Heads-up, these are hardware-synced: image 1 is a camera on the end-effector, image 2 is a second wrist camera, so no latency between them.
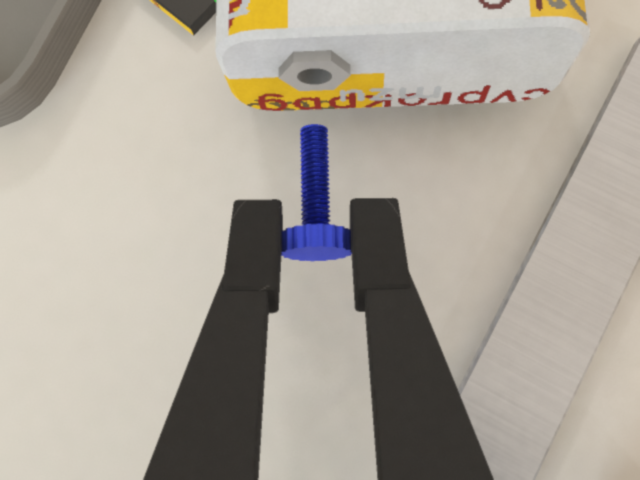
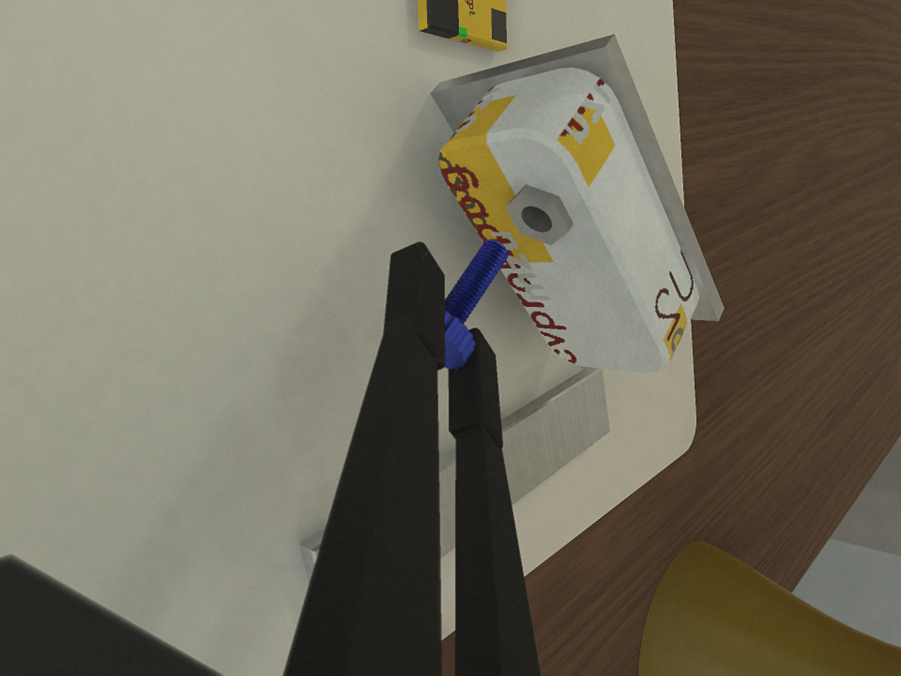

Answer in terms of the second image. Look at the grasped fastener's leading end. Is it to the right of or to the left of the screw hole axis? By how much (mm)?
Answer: left, 3.4 mm
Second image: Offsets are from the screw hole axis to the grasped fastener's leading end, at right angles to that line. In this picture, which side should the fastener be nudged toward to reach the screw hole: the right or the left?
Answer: It should be nudged toward the right.
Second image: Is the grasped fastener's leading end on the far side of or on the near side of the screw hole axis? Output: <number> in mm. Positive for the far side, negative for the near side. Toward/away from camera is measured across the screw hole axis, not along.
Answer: +3.4
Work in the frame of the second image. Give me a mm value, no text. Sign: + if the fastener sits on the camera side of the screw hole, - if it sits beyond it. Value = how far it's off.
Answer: -3.4
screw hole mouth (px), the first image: x=314, y=76
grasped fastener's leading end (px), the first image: x=314, y=129
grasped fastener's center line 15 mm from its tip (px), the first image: x=315, y=198
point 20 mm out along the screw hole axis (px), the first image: x=315, y=169
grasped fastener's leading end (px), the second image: x=496, y=249
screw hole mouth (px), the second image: x=536, y=219
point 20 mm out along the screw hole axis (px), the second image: x=491, y=287
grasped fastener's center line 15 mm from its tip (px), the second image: x=461, y=301
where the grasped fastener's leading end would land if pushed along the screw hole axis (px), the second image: x=517, y=218
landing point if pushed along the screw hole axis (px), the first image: x=313, y=87
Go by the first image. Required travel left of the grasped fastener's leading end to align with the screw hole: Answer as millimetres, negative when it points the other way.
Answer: -0.2
